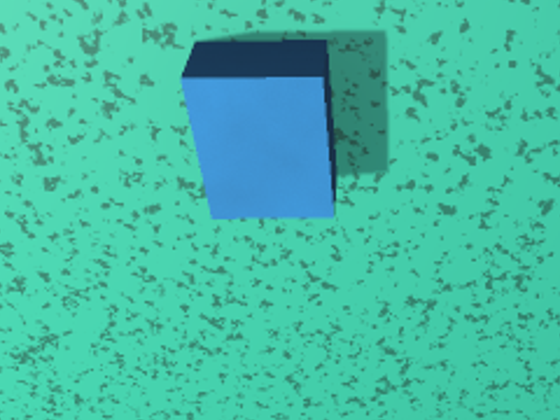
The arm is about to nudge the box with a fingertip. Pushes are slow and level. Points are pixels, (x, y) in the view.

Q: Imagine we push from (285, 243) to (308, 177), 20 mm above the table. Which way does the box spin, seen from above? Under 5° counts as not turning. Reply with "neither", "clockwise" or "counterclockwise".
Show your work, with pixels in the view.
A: In the view, it goes mostly up.
The center of mass is at (267, 132). Projected to the push's height, it's at (265, 139).
The push's line passes right of the center of mass.
Pushing up, right of the center of mass, turns it counterclockwise.
Answer: counterclockwise
